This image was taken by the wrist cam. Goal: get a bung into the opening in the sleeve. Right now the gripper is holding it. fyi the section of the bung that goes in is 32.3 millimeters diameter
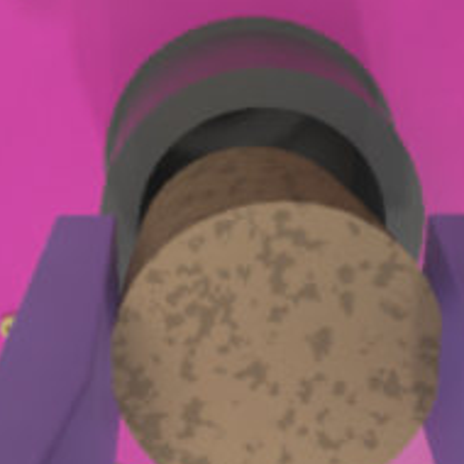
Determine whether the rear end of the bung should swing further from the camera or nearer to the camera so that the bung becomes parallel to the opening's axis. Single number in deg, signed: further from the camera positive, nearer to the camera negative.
-1
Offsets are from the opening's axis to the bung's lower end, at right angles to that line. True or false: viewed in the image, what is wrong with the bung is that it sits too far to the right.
False
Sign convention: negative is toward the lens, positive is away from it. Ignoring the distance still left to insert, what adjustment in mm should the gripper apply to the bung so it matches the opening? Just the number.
-1.2
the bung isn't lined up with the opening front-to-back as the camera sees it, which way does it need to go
forward, toward the camera
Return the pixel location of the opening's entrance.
(261, 227)
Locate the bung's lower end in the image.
(250, 255)
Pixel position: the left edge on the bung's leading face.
(139, 273)
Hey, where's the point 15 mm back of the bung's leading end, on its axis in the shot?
(263, 303)
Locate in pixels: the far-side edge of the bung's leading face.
(266, 356)
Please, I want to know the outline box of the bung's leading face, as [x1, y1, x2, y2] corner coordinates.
[138, 147, 363, 357]
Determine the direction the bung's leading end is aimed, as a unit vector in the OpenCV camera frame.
[-0.04, -0.29, 0.96]
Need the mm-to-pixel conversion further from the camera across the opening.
7.1
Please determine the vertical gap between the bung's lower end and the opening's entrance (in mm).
6.5
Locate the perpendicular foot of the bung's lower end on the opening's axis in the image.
(264, 244)
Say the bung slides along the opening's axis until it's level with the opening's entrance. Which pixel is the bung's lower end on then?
(248, 238)
